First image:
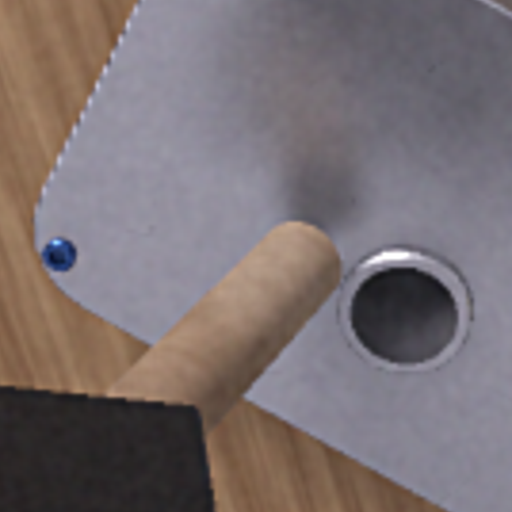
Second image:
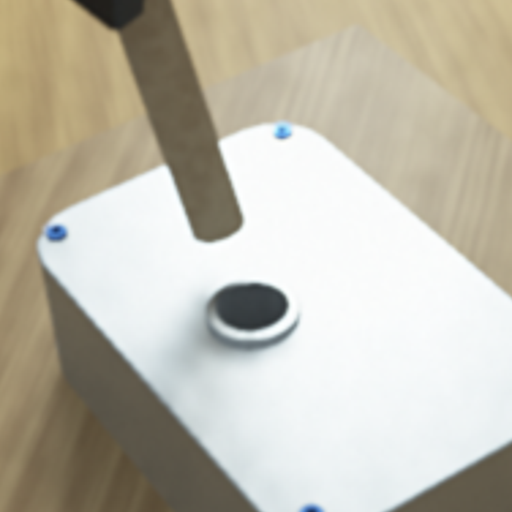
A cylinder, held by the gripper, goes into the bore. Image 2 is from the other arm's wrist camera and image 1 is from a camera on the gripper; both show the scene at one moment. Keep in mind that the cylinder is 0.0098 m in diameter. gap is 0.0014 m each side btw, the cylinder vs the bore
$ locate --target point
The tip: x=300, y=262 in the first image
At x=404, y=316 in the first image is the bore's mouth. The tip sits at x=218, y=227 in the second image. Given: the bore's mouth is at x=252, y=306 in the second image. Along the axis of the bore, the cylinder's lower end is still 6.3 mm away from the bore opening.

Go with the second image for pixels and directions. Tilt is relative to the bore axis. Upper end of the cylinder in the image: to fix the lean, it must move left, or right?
right
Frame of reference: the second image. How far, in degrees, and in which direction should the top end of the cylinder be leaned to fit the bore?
12° to the right
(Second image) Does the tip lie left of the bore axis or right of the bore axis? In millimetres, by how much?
4.4 mm left
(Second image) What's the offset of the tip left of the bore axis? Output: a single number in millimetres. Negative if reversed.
4.4
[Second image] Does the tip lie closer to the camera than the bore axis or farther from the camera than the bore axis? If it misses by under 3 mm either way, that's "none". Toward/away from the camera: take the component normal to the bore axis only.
farther
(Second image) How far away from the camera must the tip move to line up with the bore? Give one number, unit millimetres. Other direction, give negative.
-13.6
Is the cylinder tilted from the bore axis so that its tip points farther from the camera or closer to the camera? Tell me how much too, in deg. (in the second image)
7 degrees closer
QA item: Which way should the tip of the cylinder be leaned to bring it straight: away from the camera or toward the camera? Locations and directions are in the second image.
The tip should be leaned 7° away from the camera.
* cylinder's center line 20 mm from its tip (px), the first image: x=224, y=343
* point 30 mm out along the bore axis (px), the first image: x=371, y=454
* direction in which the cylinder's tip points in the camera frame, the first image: [0.53, -0.36, 0.77]
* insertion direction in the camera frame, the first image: [0.32, -0.38, 0.87]
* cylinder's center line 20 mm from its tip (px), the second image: x=184, y=129
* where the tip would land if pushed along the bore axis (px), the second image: x=221, y=255
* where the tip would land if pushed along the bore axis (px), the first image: x=309, y=239
